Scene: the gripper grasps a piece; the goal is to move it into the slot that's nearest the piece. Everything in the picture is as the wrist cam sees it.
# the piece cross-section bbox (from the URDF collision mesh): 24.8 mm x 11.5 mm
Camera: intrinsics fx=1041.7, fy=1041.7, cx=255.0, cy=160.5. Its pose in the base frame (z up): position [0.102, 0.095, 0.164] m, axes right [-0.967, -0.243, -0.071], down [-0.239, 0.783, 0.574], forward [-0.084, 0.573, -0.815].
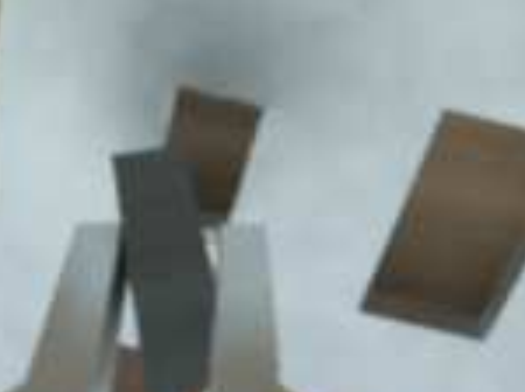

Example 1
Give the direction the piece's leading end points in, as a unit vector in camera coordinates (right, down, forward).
[-0.20, -0.62, 0.76]
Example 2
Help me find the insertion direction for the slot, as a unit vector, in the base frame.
[0.00, 0.00, -1.00]
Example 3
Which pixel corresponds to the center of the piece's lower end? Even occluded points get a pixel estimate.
[153, 207]
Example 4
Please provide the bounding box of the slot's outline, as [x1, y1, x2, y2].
[145, 92, 264, 239]
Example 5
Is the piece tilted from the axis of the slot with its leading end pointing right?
No
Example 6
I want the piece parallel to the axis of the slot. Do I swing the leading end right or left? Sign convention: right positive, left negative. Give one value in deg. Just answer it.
16
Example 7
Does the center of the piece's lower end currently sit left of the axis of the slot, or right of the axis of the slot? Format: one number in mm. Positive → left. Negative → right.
7
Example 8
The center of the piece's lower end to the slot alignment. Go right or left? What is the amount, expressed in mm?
Right, 7 mm
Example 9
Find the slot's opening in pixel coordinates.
[202, 169]
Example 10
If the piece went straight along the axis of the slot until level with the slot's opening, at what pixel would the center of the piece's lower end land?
[164, 160]
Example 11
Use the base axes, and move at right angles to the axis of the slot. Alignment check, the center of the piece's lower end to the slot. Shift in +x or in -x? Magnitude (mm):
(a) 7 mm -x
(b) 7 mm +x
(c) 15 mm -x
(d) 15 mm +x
a
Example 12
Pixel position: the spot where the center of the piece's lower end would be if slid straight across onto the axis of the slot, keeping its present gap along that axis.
[193, 217]
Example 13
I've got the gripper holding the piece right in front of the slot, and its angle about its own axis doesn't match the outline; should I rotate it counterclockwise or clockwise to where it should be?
Rotate it 16° clockwise.
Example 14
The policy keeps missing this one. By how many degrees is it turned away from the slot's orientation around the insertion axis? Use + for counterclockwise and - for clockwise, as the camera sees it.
16°
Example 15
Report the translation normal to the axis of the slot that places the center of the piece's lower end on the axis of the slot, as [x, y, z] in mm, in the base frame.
[-7.0, 0.1, 0.0]
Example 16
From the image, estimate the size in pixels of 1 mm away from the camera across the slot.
4.5
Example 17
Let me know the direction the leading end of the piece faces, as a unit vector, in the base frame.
[0.28, 0.00, -0.96]
